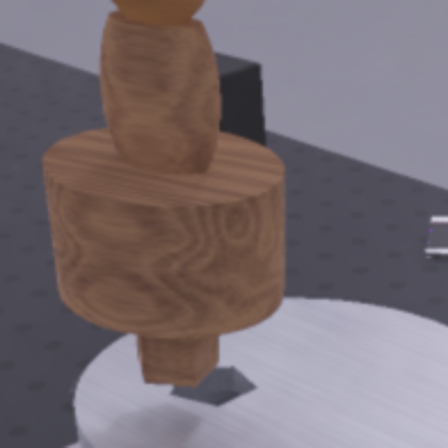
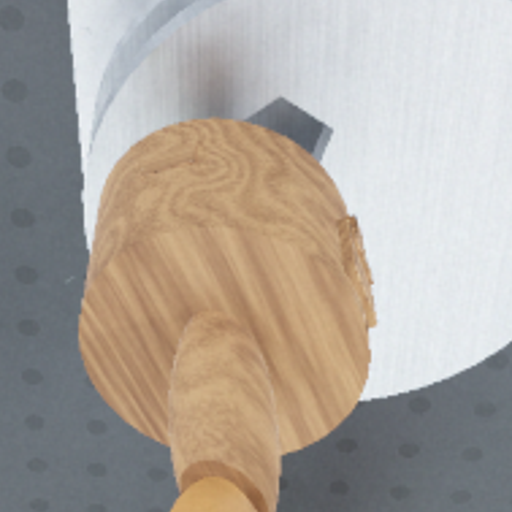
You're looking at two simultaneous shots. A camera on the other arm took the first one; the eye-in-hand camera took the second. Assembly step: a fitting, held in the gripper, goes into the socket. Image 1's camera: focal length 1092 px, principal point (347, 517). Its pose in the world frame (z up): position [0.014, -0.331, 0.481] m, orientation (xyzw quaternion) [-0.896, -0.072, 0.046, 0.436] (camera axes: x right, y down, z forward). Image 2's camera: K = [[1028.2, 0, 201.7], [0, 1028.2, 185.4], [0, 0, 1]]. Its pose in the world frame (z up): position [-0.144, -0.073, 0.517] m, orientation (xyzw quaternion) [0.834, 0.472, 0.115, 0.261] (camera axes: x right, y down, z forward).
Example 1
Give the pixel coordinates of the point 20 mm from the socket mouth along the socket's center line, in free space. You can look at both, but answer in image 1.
(208, 304)
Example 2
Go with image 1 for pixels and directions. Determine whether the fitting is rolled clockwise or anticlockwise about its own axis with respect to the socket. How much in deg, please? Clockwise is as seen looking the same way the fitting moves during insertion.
20° anticlockwise
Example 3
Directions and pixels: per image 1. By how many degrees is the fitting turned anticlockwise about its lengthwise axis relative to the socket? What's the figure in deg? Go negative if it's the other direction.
+20
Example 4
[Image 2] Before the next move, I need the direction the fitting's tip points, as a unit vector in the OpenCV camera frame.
[0.02, -0.59, 0.81]
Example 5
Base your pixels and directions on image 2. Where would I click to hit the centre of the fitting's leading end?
(225, 171)
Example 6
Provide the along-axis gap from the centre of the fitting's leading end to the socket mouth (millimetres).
8.2
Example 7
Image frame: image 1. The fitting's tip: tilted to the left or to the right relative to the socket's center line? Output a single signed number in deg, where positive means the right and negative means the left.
0
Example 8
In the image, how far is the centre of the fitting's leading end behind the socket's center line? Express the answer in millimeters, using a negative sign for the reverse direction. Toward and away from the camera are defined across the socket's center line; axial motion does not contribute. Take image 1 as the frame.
-7.1
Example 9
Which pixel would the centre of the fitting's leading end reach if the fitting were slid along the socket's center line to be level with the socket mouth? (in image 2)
(223, 148)
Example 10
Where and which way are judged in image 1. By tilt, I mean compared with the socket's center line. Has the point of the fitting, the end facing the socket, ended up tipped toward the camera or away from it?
Away from it
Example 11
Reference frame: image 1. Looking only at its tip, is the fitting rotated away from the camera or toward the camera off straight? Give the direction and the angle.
Away from the camera, 4°
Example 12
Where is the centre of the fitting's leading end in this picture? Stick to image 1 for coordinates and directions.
(176, 367)
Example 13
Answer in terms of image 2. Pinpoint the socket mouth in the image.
(279, 146)
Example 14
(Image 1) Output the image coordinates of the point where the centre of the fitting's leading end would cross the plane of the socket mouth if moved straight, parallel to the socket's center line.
(178, 400)
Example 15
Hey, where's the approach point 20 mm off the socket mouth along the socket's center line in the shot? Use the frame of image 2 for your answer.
(289, 205)
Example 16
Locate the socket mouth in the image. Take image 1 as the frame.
(212, 384)
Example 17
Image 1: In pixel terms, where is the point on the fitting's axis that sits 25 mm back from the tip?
(170, 263)
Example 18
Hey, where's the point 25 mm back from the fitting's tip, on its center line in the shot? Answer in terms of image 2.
(225, 260)
